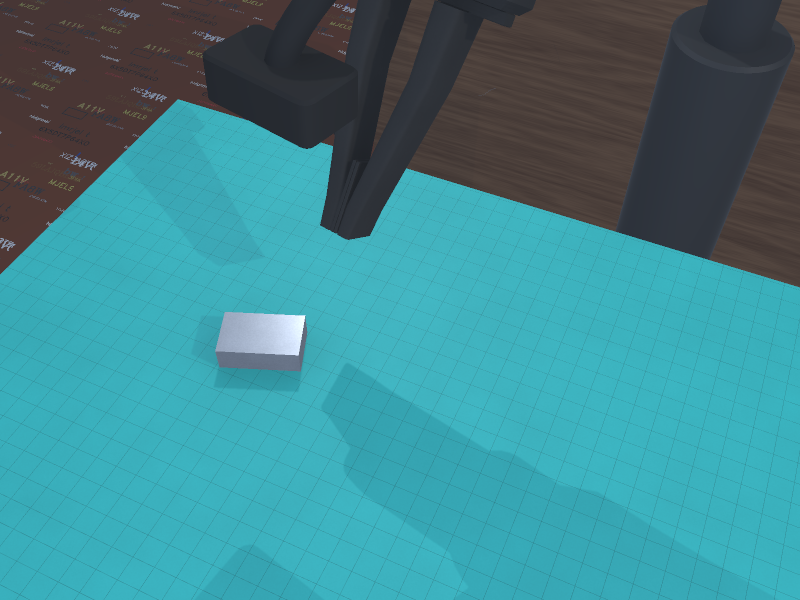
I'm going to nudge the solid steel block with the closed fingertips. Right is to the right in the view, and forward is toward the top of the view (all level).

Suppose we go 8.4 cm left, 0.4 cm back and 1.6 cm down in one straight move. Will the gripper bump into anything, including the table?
No.
